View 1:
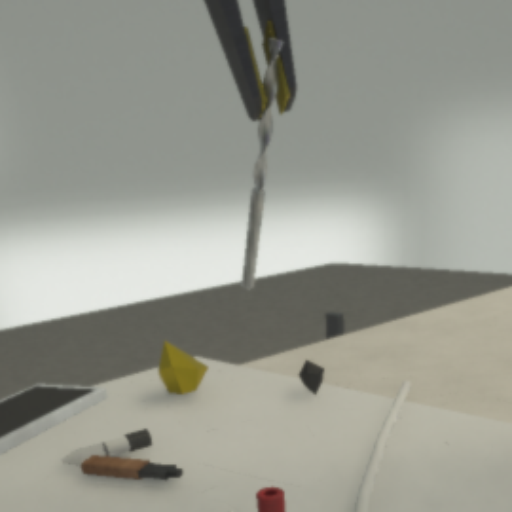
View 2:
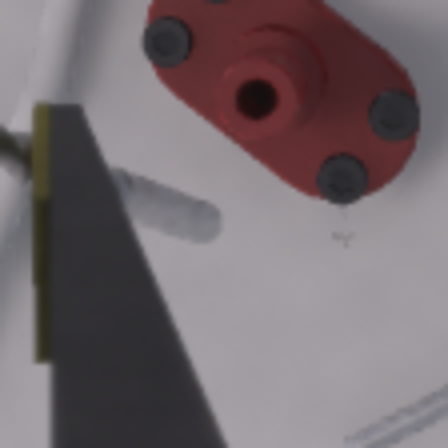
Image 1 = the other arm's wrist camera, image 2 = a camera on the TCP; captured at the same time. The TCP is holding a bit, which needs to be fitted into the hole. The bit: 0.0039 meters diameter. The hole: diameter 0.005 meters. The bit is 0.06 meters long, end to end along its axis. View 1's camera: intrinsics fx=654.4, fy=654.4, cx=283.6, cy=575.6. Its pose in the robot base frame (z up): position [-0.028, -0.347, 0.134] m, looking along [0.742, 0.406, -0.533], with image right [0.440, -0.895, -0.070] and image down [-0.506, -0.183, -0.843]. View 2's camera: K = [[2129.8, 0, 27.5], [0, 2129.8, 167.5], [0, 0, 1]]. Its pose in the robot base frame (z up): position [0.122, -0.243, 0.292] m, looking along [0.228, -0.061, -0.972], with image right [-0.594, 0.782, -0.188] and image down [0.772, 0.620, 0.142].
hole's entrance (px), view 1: x=270, y=492
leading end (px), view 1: x=247, y=286
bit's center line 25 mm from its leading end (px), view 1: x=257, y=196
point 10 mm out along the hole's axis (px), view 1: x=267, y=466
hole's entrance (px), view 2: x=257, y=99
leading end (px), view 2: x=202, y=223
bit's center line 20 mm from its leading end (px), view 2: x=135, y=199
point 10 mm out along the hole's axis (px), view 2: x=249, y=109
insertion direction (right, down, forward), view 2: [0.19, -0.14, 0.97]
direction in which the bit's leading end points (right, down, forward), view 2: [0.35, 0.12, 0.93]
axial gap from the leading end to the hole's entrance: 67.7 mm
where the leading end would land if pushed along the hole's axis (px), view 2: x=263, y=130
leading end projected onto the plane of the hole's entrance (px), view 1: x=266, y=488

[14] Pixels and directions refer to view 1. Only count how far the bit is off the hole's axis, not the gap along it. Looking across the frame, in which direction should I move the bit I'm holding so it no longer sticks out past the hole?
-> To the right.

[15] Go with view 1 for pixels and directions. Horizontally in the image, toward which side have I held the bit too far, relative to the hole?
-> The left.

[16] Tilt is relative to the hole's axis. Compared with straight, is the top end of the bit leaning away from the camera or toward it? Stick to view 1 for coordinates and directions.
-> Toward

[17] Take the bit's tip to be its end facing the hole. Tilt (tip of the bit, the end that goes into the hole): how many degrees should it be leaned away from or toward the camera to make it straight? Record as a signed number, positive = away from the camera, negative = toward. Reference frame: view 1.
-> -14°

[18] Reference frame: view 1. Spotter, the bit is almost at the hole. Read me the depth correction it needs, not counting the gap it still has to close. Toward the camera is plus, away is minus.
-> +3.6 mm

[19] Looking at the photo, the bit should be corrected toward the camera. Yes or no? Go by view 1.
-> Yes

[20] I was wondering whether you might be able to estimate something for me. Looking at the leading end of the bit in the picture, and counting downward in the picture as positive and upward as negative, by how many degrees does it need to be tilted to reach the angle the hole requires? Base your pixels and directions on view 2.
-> -15°
